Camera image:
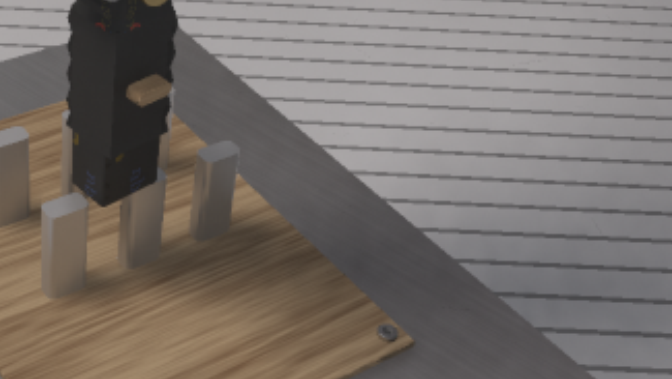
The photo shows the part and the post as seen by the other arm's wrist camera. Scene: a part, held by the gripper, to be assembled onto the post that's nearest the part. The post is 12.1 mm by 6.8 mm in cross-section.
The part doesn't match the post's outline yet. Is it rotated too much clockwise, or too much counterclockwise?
It's rotated too much counterclockwise.

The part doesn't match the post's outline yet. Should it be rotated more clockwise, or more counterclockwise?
It should be rotated more clockwise.

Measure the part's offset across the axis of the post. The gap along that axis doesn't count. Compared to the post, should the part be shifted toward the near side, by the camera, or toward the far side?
Toward the far side, 2.9 mm.

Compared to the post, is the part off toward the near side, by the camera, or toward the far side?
Toward the near side, 2.9 mm.

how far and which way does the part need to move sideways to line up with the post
8.2 mm right

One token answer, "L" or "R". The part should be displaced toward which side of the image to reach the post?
R
